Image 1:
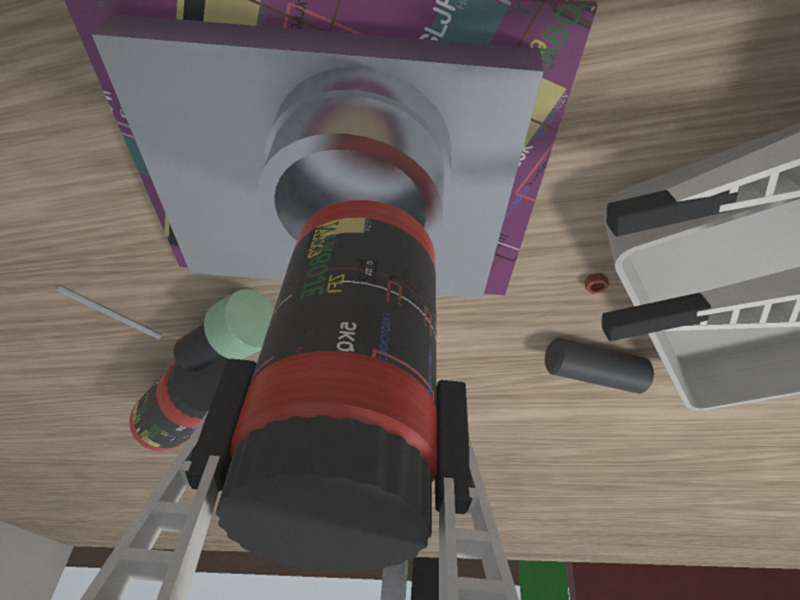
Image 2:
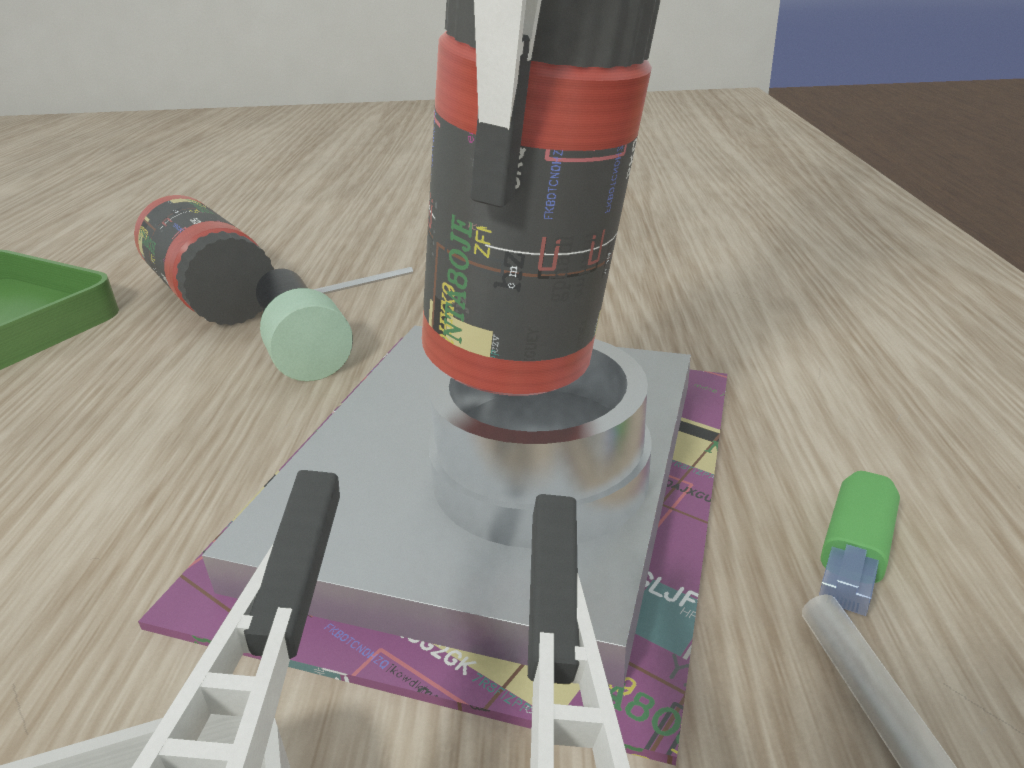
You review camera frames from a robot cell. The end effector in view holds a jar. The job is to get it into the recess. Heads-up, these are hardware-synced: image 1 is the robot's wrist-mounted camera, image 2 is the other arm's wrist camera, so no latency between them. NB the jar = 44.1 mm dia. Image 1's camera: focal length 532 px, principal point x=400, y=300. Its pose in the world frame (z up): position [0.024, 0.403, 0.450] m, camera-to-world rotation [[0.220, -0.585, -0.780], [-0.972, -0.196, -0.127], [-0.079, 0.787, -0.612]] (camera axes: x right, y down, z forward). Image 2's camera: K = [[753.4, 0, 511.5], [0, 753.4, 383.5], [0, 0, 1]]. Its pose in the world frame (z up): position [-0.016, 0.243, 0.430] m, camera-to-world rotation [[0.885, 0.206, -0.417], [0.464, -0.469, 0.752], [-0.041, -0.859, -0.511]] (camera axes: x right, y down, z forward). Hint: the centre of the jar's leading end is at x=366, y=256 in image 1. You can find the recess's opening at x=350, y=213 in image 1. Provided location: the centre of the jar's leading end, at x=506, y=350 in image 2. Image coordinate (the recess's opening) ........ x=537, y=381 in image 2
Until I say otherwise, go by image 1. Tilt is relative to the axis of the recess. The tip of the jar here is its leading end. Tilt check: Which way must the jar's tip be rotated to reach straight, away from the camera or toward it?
The tip must be rotated 10° toward the camera.

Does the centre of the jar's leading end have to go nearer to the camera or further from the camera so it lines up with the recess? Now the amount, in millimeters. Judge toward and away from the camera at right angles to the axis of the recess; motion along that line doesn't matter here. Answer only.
nearer, 5.4 mm

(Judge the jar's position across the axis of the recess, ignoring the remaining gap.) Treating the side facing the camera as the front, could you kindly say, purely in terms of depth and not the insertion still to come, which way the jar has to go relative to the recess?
Toward the front

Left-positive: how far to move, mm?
7.4 mm
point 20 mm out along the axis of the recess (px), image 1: x=341, y=259
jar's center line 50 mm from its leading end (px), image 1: x=347, y=380
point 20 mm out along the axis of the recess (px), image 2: x=535, y=315
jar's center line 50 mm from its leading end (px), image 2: x=531, y=162
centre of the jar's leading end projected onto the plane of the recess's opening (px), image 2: x=508, y=390
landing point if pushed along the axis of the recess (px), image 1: x=370, y=229

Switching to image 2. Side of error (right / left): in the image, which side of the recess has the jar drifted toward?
Left
